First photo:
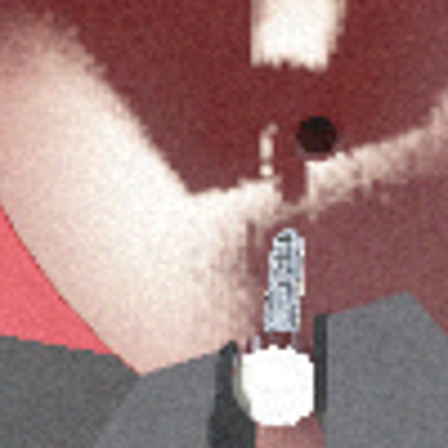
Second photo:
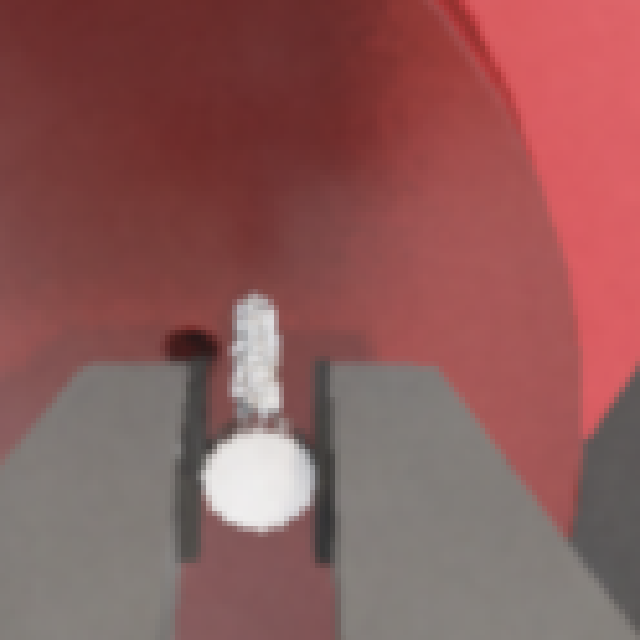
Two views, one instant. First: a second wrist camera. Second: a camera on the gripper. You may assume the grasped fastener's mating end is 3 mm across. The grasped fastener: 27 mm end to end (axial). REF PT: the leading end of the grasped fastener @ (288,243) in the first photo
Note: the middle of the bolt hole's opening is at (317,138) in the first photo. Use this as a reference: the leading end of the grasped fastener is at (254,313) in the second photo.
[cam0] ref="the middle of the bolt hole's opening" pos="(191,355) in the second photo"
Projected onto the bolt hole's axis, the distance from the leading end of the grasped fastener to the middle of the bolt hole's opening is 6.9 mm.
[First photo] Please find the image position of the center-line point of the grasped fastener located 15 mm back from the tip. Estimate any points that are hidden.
(282,316)
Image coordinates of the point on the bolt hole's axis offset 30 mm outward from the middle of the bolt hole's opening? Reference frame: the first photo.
(323,271)
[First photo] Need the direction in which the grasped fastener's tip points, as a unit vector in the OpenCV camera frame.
[0.02, -0.30, 0.95]
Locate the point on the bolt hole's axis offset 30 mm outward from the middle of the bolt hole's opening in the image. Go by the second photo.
(169,535)
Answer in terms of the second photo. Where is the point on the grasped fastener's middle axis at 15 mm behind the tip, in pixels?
(257,398)
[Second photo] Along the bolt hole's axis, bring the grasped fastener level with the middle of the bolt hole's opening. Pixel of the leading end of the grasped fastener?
(256,279)
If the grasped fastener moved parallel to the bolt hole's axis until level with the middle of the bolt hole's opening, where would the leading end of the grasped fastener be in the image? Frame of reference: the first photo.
(288,214)
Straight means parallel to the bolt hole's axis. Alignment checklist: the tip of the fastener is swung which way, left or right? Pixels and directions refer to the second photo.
left
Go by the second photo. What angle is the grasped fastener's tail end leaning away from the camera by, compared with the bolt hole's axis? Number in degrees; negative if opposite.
0
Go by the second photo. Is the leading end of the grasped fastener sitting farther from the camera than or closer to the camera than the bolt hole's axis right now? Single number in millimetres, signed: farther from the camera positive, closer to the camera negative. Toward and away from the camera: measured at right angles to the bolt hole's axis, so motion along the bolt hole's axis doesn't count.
-7.1
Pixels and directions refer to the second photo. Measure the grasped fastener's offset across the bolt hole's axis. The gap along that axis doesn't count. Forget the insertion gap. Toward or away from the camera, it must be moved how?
Away from the camera
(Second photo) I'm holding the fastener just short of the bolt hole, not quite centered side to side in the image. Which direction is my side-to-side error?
Rightward.
